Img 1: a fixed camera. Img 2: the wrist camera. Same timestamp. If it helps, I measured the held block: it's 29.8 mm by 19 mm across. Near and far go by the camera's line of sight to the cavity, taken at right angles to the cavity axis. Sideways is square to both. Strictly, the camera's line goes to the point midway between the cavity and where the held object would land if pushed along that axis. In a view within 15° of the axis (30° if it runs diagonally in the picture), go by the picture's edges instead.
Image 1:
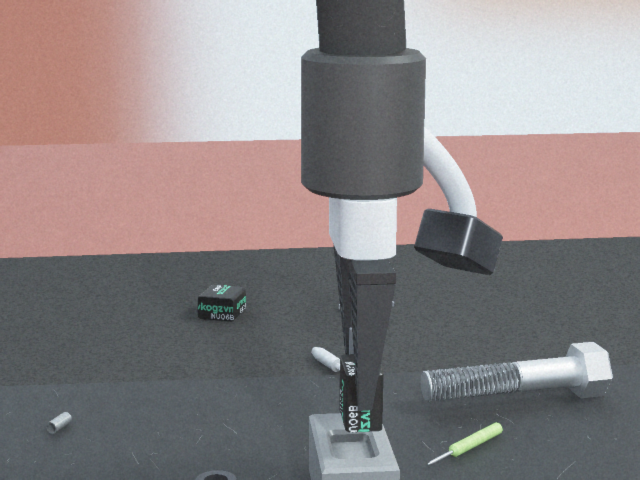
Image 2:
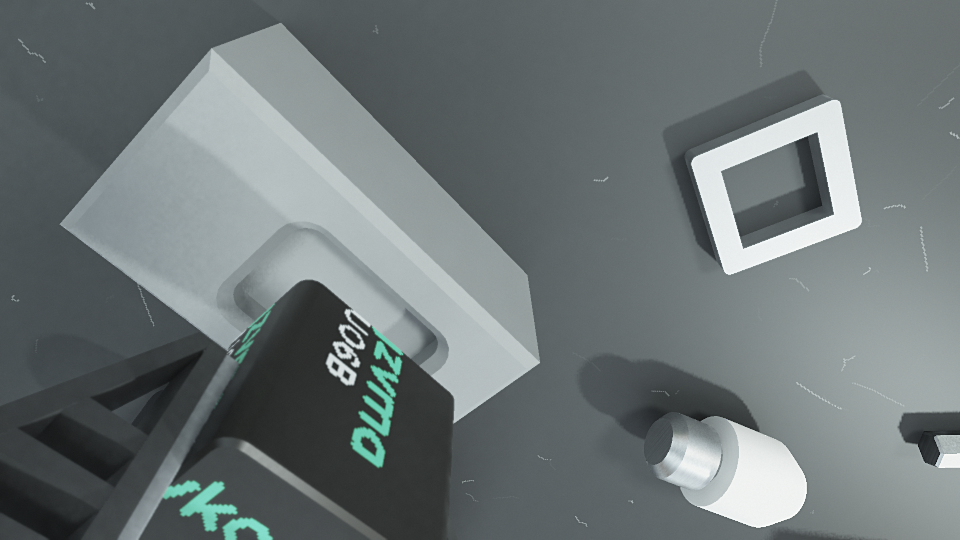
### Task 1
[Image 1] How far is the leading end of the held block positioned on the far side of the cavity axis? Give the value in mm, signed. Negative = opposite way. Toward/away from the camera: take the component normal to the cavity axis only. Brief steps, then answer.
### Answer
Image 1: leading end at (360,420), cavity at (352,443)
Image 2: leading end at (345,375), cavity at (335,327)
Let g be the gap along the axis, d the offset away from image 1's camera, and s the offset to the right in image 1
s ≈ 4.2 mm
In image 1 it looks 11.8 mm out along the axis: 0.91 g + 0.42 d = 11.8
In image 2 it looks 3.8 mm across the axis (right is positive): -0.84 d + 0.54 s = 3.8
Solving: g = 13.8 mm, d = -1.8 mm
Answer: -1.8
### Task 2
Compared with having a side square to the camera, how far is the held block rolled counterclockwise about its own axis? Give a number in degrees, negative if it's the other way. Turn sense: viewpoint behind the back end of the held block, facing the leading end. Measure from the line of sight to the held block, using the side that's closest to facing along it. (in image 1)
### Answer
8
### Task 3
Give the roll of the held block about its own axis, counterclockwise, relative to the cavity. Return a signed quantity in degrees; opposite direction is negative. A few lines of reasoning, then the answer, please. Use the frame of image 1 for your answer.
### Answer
Across its leading end, its midline runs from (343,421) to (377,419)
Matched to the cavity, that would run from (343,420) to (377,419)
So it's rolled about 0°
Answer: 0
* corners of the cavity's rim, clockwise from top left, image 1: (329,431), (367,429), (376,455), (335,457)
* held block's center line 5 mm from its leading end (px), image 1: (360,411)
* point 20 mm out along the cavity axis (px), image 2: (305,406)
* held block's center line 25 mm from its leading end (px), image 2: (302,514)
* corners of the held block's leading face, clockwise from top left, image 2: (228,349), (310,275), (456,400), (375,459)
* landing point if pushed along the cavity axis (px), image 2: (361,323)
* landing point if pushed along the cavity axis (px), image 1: (360,445)
